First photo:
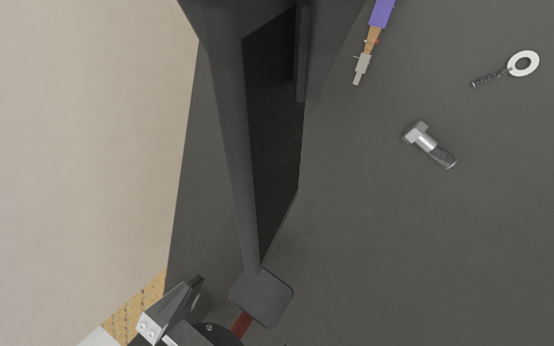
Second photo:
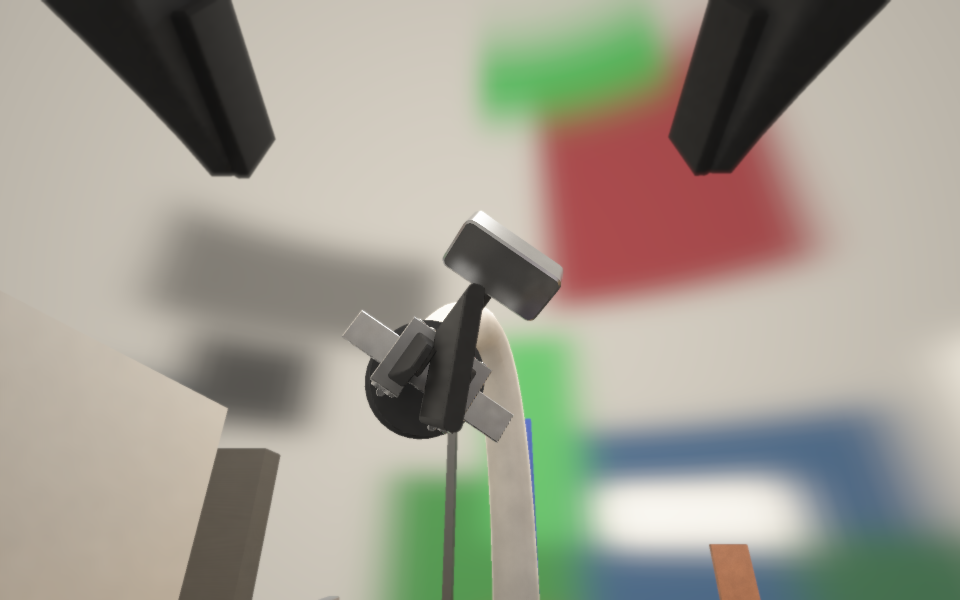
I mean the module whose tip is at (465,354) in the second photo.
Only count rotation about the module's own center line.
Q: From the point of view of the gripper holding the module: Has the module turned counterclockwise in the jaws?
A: no
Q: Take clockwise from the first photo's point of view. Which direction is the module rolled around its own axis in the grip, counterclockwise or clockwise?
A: clockwise
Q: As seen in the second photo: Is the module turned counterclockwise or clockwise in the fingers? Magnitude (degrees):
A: counterclockwise, 23°
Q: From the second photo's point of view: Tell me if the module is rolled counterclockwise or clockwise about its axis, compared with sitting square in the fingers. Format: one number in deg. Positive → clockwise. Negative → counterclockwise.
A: -23
